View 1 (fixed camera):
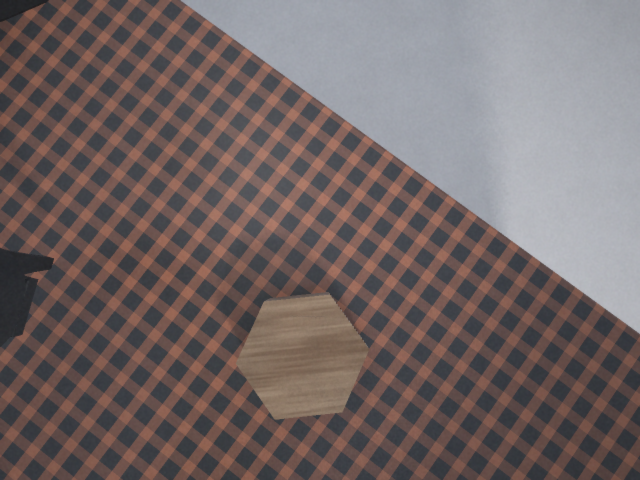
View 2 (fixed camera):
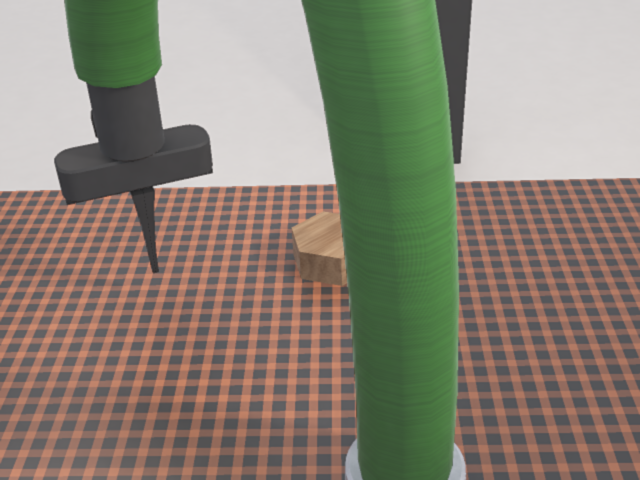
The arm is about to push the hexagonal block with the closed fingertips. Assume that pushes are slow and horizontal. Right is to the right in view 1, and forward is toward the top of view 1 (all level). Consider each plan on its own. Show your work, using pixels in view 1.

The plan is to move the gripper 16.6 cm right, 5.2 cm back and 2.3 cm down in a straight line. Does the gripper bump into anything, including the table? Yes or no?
Path of the gripper's tip: (49, 262) to (299, 336)
Height above the table: 3.0 cm to 0.7 cm
After 14.0 cm, a finger hits the hexagonal block at (247, 338).
Answer: Yes

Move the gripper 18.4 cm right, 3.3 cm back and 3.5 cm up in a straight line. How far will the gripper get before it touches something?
Path of the gripper's tip: (49, 262) to (325, 318)
Height above the table: 3.0 cm to 6.5 cm
Nothing is in the way.
Answer: All the way

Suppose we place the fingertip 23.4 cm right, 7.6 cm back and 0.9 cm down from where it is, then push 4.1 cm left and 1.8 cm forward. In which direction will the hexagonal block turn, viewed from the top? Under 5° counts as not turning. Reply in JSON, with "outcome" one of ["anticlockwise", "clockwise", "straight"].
Center of mass: (303, 351)
Path: (397, 375) to (336, 348)
Looking along the push, its line passes 1.2 cm right of the center of mass.
Pushing on the right turns it counterclockwise.
Answer: {"outcome": "anticlockwise"}

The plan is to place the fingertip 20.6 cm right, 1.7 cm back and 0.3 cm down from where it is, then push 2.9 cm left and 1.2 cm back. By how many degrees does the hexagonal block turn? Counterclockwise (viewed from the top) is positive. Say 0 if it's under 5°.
Center of mass: (303, 351)
Path: (356, 288) to (313, 306)
Looking along the push, its line passes 2.6 cm right of the center of mass.
Pushing on the right turns it counterclockwise.
Answer: 15

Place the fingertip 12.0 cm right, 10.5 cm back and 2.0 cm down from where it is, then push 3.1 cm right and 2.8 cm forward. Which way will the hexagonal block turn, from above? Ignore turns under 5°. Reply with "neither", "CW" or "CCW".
Center of mass: (303, 351)
Path: (232, 413) to (277, 372)
The line of the push goes through the center of mass.
That leaves almost no lever to turn it.
Answer: neither

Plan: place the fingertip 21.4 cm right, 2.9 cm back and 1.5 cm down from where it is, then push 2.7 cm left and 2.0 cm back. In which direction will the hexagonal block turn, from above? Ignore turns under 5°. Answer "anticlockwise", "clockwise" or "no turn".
Center of mass: (303, 351)
Path: (366, 304) to (328, 332)
The line of the push goes through the center of mass.
That leaves almost no lever to turn it.
Answer: no turn

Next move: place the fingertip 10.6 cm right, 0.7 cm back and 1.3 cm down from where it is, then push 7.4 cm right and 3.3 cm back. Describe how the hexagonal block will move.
Center of mass: (303, 351)
Path: (213, 273) to (319, 320)
Looking along the push, its line passes 2.3 cm left of the center of mass.
Pushing on the left turns it clockwise.
Answer: It slides, and turns clockwise by about 30° (seen from above).

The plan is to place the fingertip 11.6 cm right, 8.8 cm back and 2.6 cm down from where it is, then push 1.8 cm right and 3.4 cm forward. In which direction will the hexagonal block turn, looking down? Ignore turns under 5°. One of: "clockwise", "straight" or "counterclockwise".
Center of mass: (303, 351)
Path: (229, 386) to (254, 337)
Looking along the push, its line passes 3.5 cm left of the center of mass.
Pushing on the left turns it clockwise.
Answer: clockwise
